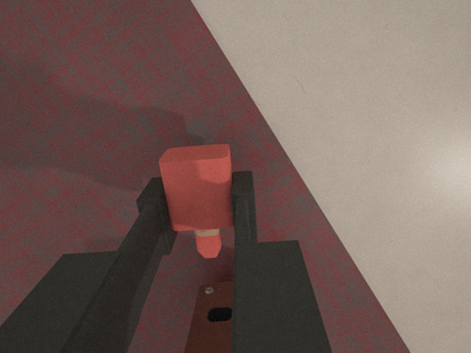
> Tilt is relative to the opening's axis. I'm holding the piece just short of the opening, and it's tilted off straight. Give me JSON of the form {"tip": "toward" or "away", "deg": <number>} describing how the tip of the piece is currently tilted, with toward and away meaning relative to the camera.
{"tip": "away", "deg": 5}
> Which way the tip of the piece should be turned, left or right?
It should be turned to the right.
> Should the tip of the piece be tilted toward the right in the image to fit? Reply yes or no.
yes
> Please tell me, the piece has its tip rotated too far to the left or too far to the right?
Too far to the left.
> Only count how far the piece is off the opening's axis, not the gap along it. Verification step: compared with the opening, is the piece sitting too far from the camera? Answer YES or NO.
YES
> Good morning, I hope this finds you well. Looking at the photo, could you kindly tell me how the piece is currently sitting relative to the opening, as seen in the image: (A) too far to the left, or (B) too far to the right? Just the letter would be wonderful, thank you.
B
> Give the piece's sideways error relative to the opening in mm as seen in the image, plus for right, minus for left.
+0.9 mm
